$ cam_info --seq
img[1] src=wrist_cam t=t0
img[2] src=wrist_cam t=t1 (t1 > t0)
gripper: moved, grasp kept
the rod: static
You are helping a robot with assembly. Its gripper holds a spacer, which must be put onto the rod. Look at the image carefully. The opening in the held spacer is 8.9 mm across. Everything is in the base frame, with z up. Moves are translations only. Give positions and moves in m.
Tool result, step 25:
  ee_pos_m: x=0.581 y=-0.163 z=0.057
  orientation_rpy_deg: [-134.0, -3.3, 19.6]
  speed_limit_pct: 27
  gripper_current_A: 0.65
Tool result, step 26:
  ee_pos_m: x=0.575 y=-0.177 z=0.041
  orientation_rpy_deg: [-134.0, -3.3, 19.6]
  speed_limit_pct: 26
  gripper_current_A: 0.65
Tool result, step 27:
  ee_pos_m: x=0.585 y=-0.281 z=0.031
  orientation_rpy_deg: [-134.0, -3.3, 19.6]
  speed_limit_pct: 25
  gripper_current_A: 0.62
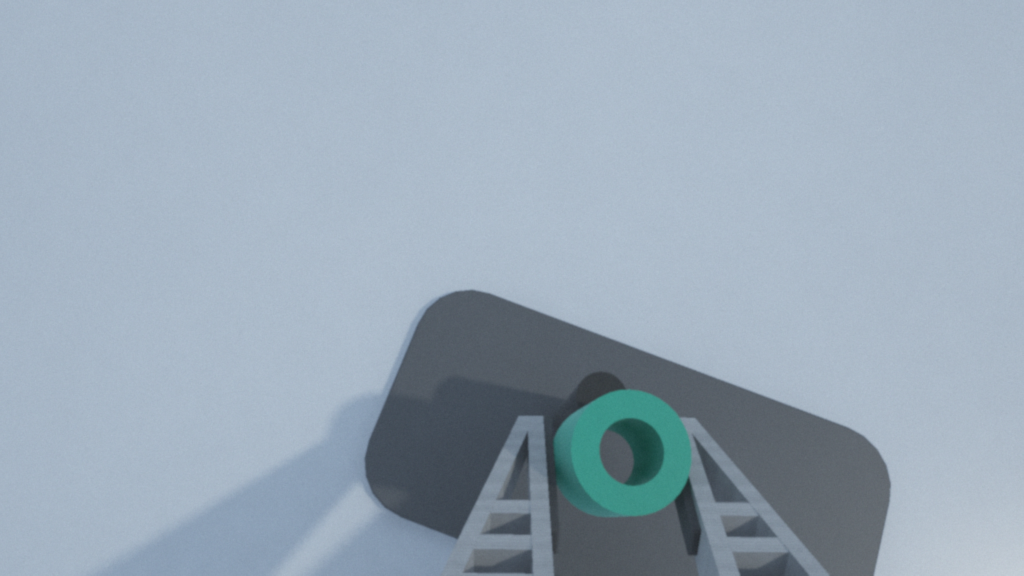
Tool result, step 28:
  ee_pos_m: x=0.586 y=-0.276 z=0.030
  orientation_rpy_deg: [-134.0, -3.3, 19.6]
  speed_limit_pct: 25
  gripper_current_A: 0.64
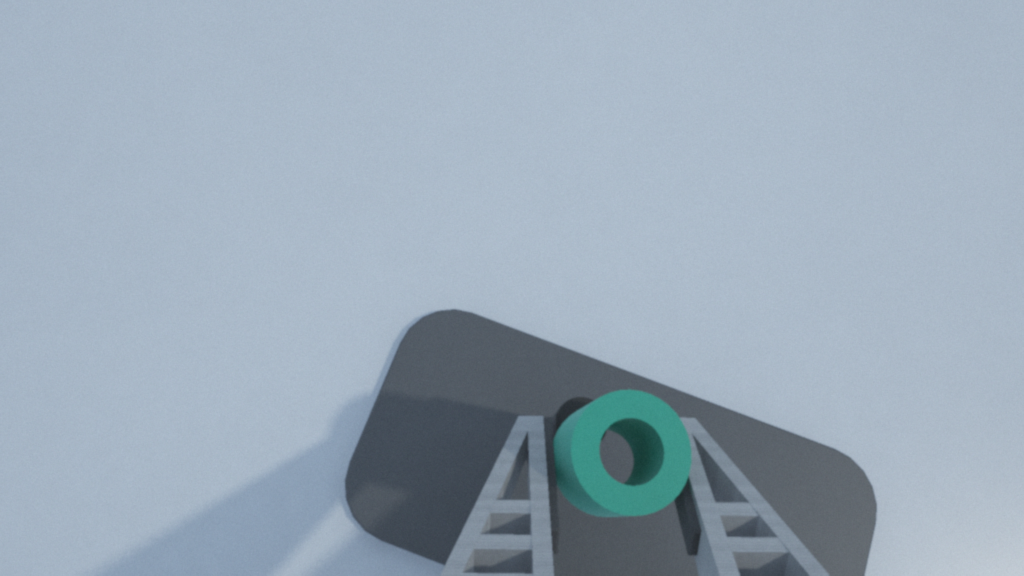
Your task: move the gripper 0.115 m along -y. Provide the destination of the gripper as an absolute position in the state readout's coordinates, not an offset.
x=0.586 y=-0.391 z=0.030
